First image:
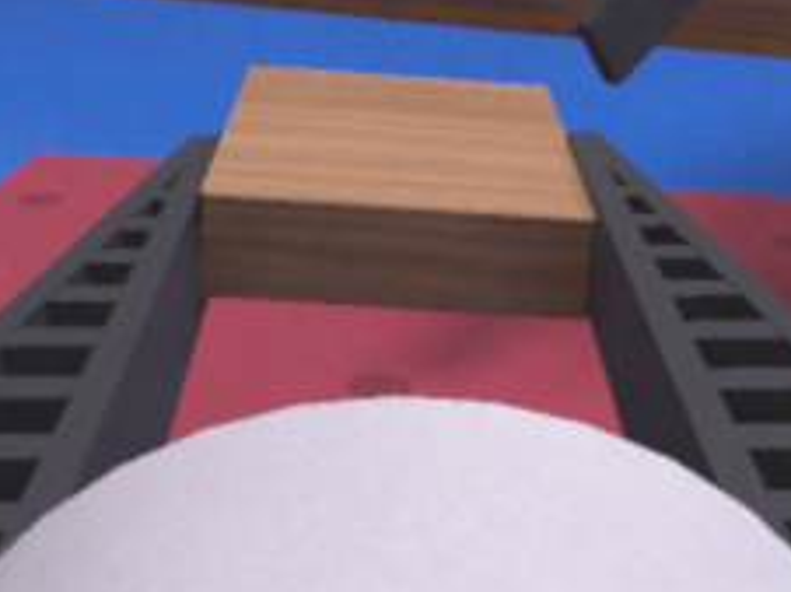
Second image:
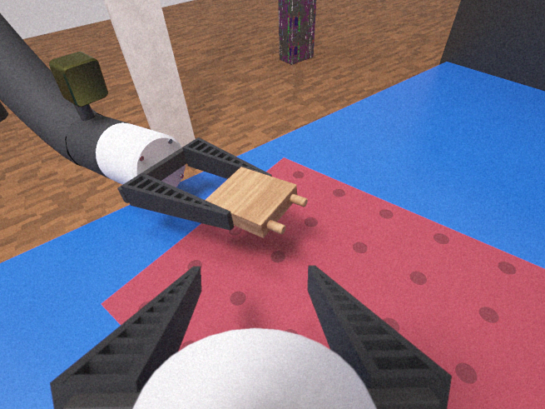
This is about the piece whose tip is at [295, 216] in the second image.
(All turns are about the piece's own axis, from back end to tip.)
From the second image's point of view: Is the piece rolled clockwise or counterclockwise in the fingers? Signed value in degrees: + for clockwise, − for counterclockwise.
-5
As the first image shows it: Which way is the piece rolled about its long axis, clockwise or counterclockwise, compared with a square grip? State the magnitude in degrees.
5° clockwise
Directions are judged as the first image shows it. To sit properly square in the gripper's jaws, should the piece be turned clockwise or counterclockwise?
Counterclockwise
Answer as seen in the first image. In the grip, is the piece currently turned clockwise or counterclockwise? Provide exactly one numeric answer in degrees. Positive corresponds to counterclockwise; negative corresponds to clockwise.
-5
